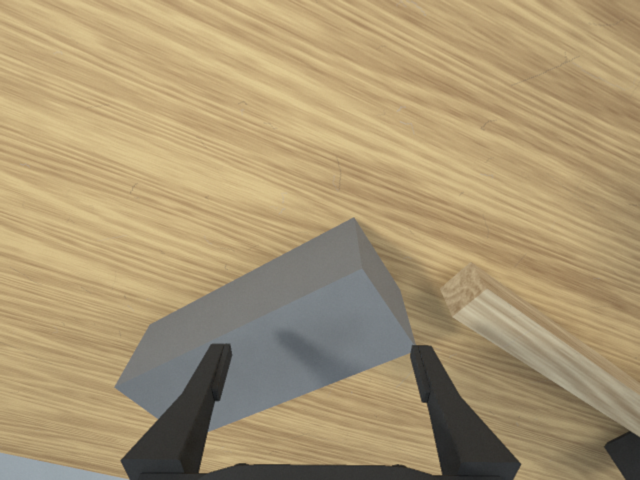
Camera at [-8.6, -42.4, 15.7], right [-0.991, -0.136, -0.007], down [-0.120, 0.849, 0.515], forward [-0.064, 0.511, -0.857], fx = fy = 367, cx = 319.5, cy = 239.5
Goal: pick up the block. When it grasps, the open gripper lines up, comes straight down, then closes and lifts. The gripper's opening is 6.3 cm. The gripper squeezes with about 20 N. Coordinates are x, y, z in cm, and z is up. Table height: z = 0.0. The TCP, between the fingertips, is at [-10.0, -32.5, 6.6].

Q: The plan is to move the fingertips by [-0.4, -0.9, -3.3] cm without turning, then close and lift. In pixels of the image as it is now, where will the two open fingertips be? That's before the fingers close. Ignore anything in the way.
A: [258, 273] and [409, 274]

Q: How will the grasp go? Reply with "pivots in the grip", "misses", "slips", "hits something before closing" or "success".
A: slips

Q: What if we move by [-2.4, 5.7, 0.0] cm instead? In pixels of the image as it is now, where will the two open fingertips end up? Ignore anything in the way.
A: [285, 445] and [429, 447]

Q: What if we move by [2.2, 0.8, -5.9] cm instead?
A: [213, 263] and [339, 264]

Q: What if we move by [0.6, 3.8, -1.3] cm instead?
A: [222, 385] and [367, 386]

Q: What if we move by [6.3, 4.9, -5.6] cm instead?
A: [135, 320] and [251, 321]
